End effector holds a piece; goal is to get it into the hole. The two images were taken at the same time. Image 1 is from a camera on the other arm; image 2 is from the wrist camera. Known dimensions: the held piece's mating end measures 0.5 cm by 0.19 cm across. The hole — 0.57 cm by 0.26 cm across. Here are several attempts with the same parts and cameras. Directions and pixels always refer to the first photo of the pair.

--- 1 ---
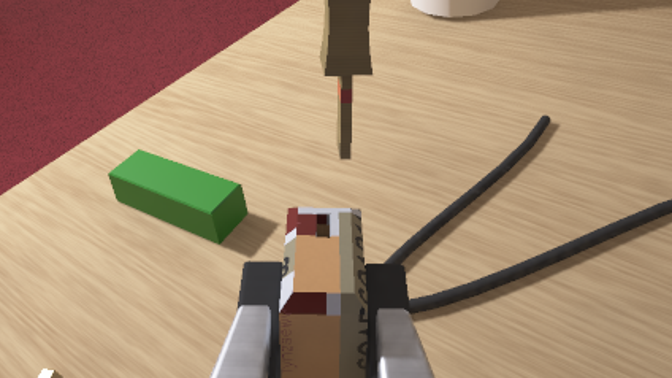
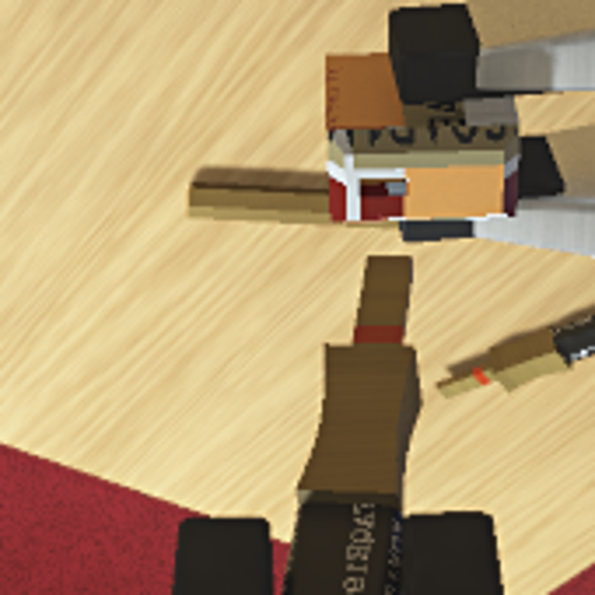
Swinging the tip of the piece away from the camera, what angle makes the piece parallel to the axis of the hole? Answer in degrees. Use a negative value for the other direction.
9.1

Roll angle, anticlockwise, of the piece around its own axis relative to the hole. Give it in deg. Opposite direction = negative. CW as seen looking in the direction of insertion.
5.5
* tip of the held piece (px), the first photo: (343, 152)
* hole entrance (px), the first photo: (323, 225)

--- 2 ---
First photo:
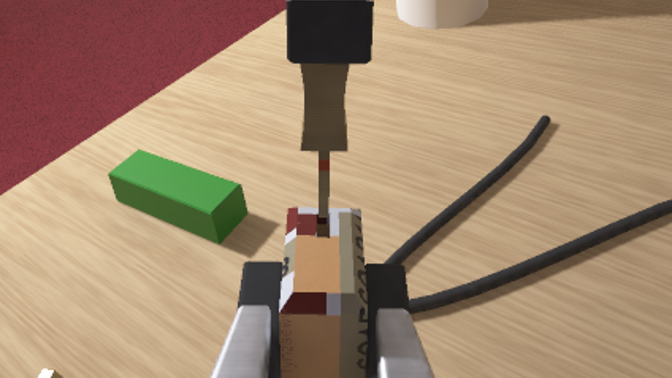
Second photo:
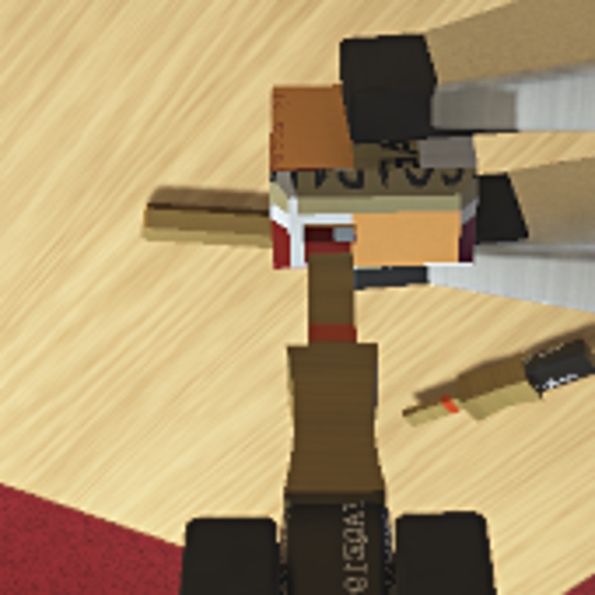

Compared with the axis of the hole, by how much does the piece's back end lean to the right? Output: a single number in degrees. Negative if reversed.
0.0

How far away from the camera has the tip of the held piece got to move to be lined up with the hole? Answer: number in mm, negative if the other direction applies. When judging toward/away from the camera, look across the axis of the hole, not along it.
0.0

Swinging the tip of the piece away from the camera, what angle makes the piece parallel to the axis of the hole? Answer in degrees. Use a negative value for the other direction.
0.0

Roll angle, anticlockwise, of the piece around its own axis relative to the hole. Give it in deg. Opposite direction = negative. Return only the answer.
0.0
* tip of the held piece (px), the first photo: (323, 207)
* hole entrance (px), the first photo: (323, 225)

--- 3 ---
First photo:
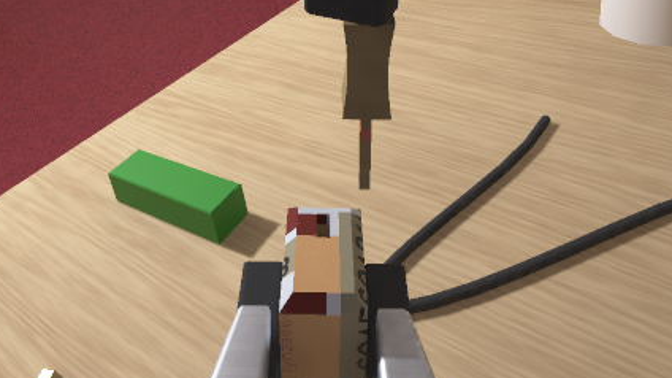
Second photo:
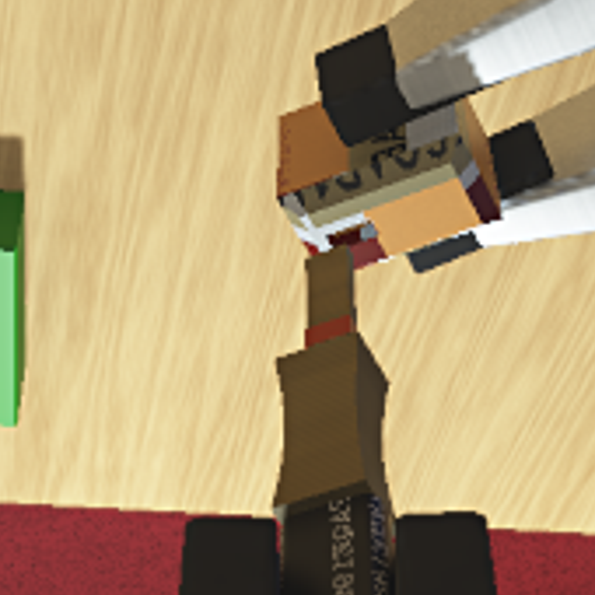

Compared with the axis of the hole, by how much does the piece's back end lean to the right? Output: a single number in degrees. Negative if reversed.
-0.7

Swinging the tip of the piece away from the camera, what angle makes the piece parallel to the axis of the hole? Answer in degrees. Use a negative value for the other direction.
0.2

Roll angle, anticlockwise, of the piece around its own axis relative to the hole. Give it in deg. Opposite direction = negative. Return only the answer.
-0.3
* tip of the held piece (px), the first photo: (363, 180)
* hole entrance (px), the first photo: (323, 225)

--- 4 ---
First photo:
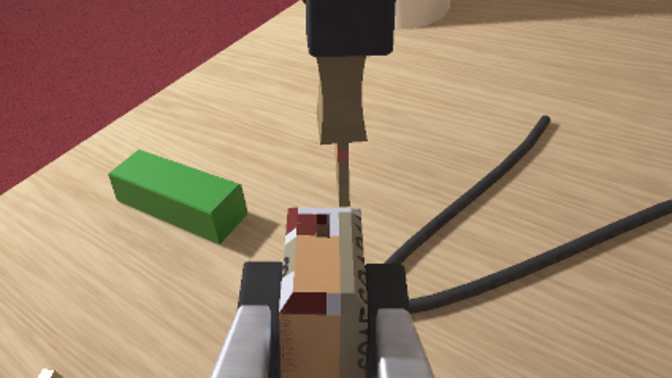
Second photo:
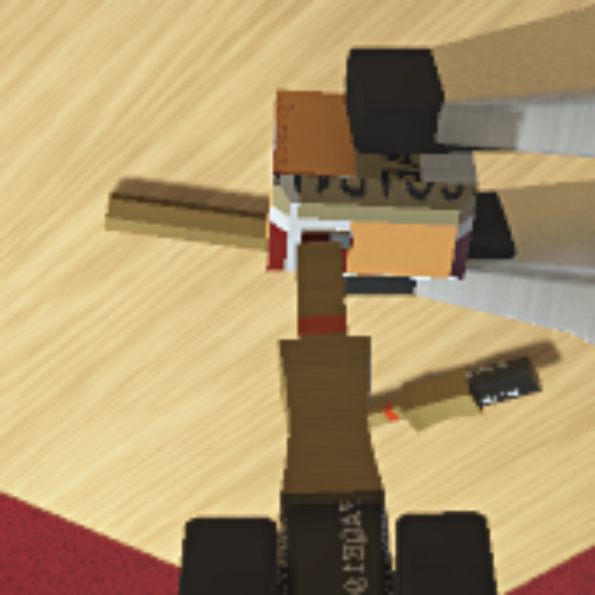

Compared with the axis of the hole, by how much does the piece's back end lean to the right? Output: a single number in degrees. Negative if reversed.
-2.4

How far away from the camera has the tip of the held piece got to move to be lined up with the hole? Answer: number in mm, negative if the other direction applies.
-1.4

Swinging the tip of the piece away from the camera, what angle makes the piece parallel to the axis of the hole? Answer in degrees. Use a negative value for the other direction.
-2.0

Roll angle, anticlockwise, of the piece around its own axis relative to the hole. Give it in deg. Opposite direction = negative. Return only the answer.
5.2
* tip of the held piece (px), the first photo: (343, 197)
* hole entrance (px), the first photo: (323, 225)

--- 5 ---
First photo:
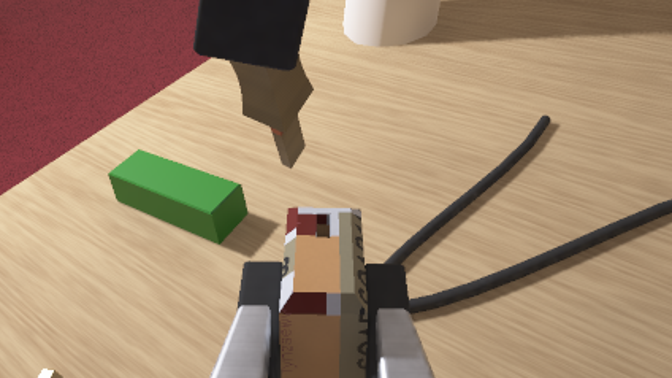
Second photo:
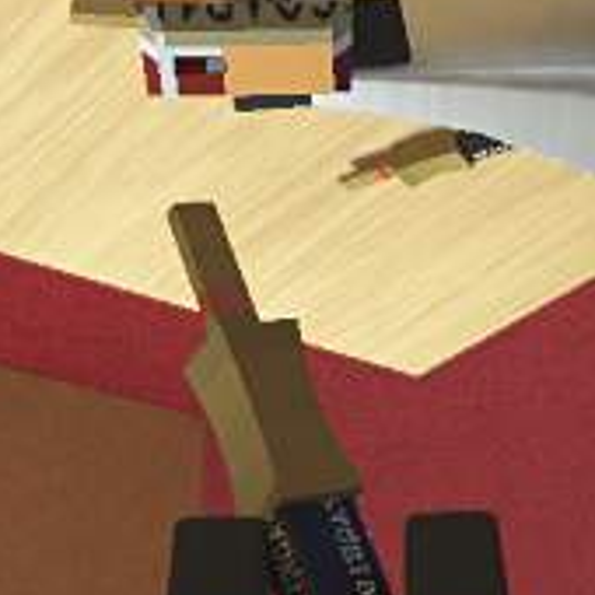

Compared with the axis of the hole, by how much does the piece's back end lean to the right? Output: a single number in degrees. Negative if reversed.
-7.6

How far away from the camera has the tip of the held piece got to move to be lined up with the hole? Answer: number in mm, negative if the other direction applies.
-0.7

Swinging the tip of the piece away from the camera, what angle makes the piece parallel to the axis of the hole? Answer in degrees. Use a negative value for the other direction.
-20.6

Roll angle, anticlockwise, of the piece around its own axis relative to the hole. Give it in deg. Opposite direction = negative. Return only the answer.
-30.0
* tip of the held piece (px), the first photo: (294, 155)
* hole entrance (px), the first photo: (323, 225)

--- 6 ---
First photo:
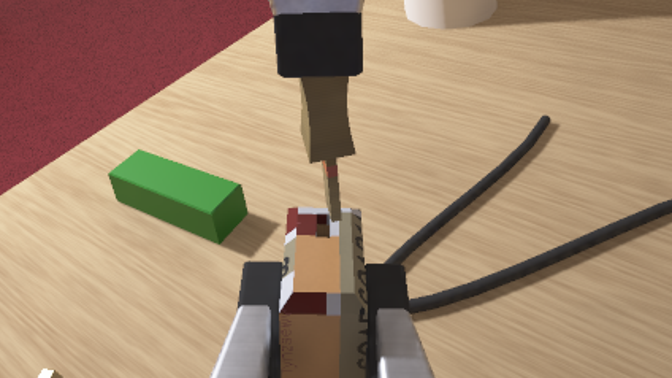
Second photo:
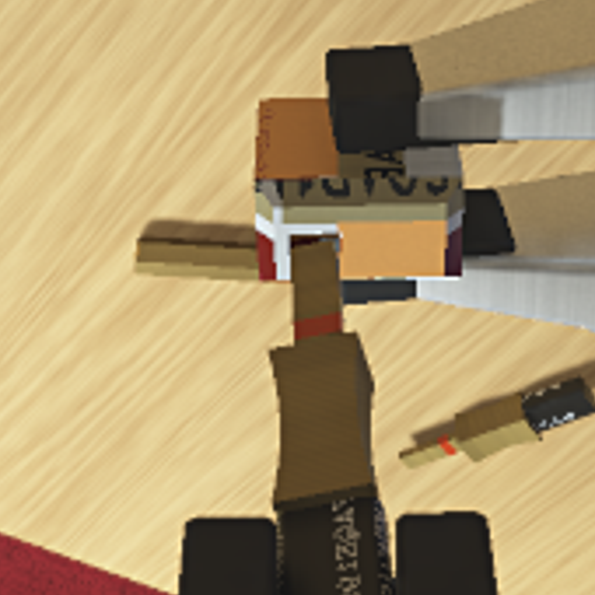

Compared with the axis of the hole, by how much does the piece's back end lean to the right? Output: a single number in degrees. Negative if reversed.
-4.7

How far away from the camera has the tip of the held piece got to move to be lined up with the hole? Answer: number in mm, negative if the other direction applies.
-0.1

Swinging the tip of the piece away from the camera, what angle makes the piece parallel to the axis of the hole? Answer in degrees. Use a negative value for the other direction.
-2.5

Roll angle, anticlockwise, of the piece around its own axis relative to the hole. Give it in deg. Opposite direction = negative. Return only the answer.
12.4
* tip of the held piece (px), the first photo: (333, 211)
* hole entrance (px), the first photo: (323, 225)
